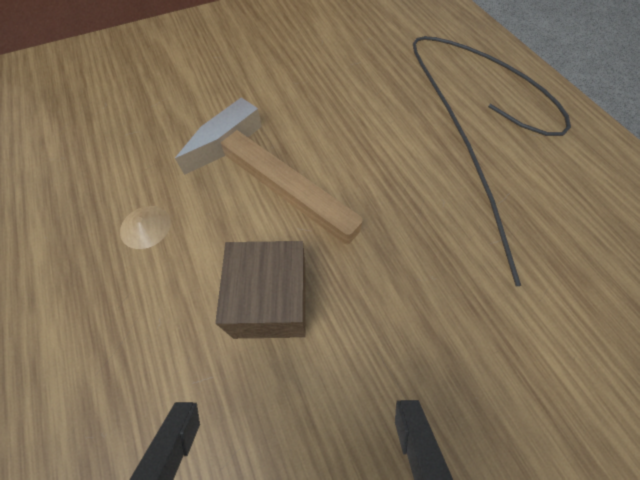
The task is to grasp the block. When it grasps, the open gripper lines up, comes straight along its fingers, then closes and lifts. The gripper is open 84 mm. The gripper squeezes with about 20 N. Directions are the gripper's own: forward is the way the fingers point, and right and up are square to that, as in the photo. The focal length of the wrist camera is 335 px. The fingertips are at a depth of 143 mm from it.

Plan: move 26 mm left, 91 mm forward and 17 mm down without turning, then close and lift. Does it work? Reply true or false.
true

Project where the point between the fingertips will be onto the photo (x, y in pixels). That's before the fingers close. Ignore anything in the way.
[269, 328]

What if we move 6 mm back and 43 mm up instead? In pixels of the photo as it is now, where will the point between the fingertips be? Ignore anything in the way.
[292, 332]

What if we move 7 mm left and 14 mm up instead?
[280, 385]

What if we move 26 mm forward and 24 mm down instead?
[301, 408]

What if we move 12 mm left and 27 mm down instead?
[272, 459]

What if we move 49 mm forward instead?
[302, 343]

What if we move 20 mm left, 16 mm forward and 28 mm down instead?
[261, 431]

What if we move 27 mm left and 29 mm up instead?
[226, 354]

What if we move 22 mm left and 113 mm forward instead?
[277, 292]
